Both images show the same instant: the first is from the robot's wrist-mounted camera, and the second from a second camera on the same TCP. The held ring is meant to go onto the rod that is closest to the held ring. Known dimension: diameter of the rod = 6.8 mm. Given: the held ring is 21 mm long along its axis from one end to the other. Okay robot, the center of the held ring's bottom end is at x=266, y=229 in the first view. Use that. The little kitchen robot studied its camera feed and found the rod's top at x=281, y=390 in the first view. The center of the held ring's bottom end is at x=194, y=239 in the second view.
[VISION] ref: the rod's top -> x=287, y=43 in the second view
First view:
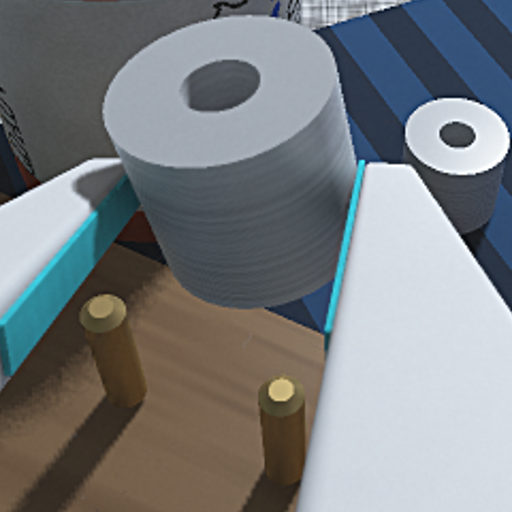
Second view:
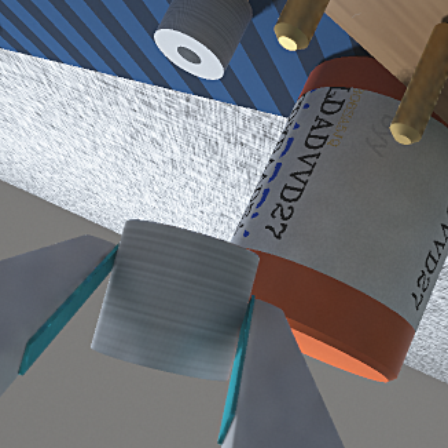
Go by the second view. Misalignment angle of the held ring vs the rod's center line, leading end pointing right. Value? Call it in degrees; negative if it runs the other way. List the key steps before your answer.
Leading end at x=194, y=239
20 mm back along its center line: x=162, y=357
If it were straight, that would be at x=140, y=350
The difference has a component of 23.2 px right
At about 6.25 px/mm, that's 23.2 / 6.25 = 3.7 mm
Its tail end leans asin(3.7 / 20) = 11° that way, so its leading end points left
=> -11
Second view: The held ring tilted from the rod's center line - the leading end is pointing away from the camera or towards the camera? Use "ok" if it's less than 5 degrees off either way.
ok
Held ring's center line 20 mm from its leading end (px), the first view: x=222, y=93
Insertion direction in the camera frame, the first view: [-0.09, 0.64, 0.76]
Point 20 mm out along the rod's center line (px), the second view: x=240, y=140
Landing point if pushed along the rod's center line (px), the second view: x=290, y=41
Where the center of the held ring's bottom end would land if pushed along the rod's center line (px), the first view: x=278, y=397
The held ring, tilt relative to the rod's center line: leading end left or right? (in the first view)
Right
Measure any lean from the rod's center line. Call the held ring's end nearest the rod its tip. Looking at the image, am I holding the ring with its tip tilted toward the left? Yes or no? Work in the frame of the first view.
No
